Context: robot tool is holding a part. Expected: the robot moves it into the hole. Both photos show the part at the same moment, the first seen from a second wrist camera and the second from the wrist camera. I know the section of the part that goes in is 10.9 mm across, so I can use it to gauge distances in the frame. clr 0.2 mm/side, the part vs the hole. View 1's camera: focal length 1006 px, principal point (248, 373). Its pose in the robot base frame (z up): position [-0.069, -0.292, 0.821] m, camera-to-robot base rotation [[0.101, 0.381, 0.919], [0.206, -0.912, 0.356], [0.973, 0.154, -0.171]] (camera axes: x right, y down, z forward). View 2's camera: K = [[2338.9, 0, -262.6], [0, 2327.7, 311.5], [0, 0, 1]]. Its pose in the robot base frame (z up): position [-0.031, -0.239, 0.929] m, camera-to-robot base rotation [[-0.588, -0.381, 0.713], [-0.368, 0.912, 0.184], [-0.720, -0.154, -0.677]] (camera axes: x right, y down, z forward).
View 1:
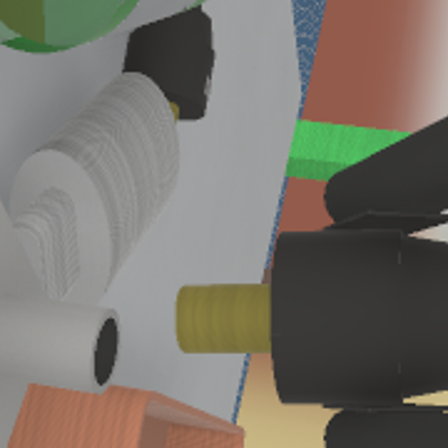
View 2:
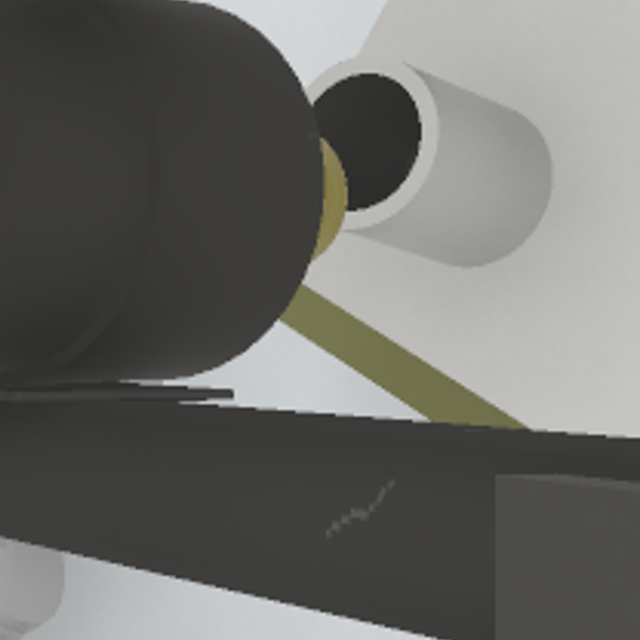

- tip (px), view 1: (183, 319)
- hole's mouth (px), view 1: (106, 351)
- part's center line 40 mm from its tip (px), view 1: (440, 316)
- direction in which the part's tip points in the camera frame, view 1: [-0.98, 0.00, 0.18]
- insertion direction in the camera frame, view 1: [-0.97, -0.15, 0.17]
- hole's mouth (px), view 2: (357, 142)
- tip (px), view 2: (286, 198)
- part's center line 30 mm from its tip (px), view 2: (31, 182)
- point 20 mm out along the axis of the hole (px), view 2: (210, 87)
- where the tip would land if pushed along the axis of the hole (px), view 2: (376, 227)
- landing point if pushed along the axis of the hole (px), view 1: (108, 308)
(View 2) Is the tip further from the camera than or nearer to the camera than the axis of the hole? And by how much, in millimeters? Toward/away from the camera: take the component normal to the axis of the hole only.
nearer, 4 mm
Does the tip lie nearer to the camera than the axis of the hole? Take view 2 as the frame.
yes
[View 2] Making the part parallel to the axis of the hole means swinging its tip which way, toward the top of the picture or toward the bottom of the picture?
down
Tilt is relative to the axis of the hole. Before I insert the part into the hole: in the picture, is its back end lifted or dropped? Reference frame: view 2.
Dropped
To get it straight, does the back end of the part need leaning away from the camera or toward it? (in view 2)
Away from the camera
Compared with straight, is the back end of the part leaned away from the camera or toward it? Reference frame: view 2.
Toward the camera
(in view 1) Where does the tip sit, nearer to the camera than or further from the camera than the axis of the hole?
nearer
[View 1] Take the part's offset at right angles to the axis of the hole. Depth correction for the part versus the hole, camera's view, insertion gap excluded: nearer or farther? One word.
farther
